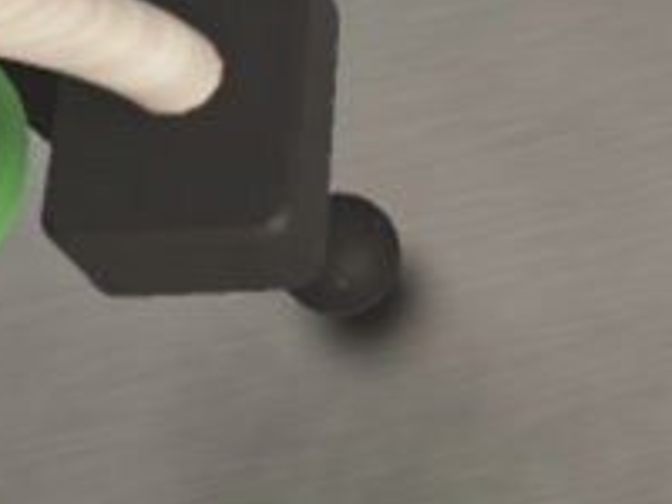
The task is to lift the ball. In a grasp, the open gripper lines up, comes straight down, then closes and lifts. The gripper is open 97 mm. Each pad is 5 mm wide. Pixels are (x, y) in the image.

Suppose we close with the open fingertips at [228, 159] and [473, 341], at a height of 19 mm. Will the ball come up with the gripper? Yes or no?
Yes
